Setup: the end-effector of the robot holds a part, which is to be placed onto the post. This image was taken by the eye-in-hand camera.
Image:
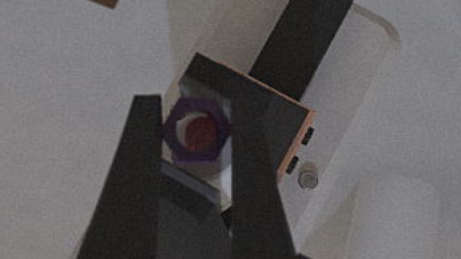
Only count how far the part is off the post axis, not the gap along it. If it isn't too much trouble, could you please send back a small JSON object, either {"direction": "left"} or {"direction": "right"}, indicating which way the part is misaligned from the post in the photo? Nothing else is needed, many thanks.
{"direction": "left"}
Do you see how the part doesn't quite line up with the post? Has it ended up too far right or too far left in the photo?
It's ended up too far left.
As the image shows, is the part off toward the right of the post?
No
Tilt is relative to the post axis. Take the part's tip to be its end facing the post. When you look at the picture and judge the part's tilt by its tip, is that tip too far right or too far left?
The tip is too far left.
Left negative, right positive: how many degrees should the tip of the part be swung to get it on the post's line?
6°
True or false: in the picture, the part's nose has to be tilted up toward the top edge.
False
